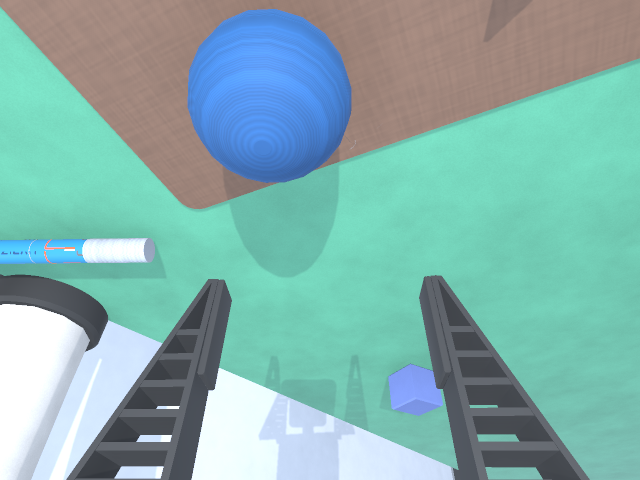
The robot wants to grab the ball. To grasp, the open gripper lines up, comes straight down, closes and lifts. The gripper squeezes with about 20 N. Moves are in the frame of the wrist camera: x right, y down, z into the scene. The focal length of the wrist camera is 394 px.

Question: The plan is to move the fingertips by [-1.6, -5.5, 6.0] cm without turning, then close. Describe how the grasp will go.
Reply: It slips out as the fingers close.

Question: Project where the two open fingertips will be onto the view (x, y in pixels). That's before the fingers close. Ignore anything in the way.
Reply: [225, 158] and [355, 154]

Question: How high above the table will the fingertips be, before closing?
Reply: 2.3 cm
